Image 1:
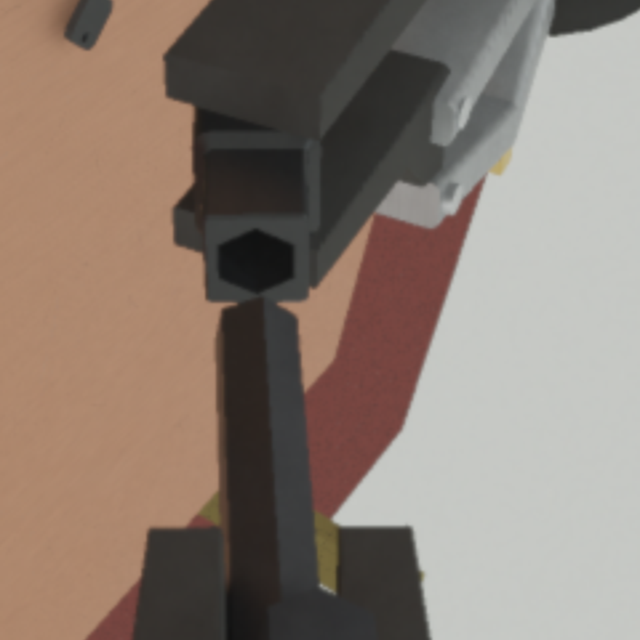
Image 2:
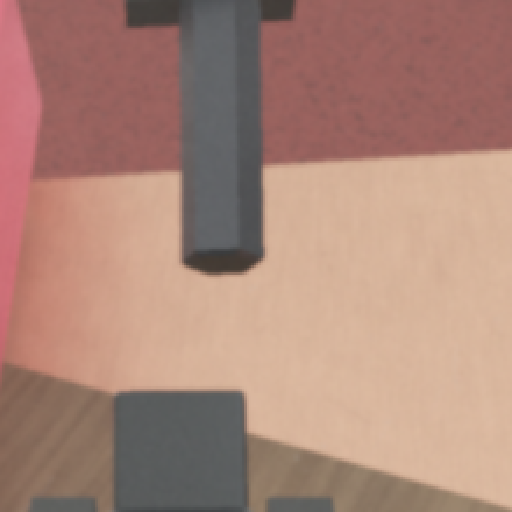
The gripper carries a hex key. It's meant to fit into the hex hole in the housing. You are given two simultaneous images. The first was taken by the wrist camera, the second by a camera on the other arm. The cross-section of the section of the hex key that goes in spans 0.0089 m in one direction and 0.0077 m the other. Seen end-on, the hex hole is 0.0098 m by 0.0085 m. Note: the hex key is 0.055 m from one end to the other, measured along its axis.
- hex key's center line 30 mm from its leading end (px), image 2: (219, 4)
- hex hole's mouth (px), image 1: (256, 261)
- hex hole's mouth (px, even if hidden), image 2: (179, 403)
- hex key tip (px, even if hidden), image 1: (255, 324)

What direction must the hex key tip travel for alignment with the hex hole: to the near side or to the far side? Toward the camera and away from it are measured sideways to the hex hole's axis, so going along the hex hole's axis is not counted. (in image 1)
far side

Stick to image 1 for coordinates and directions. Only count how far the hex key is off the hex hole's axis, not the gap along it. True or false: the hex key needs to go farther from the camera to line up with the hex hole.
True
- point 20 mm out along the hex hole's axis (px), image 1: (255, 393)
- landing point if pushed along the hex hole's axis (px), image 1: (256, 229)
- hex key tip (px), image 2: (222, 265)

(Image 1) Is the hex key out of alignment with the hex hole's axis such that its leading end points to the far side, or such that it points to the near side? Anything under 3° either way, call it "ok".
ok
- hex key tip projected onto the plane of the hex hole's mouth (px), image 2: (225, 403)

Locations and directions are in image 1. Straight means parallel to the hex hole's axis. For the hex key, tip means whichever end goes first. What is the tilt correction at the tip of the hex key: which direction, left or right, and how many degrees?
Right, 2°

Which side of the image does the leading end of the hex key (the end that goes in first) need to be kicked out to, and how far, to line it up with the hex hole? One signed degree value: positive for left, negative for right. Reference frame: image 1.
-2°

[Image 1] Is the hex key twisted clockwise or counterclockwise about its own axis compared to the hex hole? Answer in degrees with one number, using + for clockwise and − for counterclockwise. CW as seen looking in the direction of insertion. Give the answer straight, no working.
10
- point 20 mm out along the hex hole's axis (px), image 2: (177, 219)
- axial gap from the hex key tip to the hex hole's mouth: 14.7 mm
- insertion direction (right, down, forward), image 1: [0.00, -0.68, 0.73]
